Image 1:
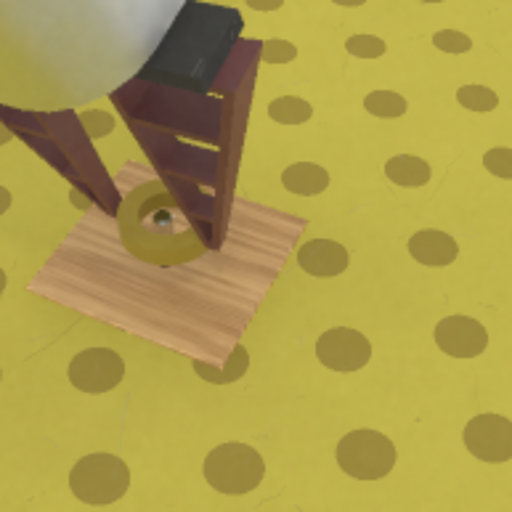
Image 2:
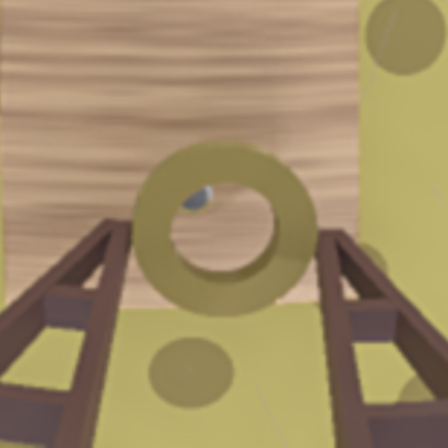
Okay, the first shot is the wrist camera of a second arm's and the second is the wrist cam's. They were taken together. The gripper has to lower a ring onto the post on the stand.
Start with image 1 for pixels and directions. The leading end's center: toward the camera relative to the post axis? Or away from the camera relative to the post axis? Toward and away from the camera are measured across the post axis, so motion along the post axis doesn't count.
toward
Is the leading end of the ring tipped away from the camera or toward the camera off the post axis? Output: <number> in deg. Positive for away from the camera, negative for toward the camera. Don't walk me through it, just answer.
0
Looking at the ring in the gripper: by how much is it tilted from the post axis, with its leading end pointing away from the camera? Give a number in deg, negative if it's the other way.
0
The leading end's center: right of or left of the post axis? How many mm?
right, 1 mm
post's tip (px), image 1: (162, 215)
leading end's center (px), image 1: (168, 228)
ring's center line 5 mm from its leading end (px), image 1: (167, 216)
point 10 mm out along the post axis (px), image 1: (160, 191)
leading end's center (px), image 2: (221, 223)
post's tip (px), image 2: (193, 196)
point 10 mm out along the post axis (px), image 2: (197, 212)
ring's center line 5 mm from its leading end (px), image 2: (224, 232)
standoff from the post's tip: 1 mm
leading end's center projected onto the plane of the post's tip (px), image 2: (221, 222)
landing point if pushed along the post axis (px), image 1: (168, 230)
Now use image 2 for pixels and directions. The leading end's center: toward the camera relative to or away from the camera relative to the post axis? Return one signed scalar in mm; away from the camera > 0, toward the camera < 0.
+6
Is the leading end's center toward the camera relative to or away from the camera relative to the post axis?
away
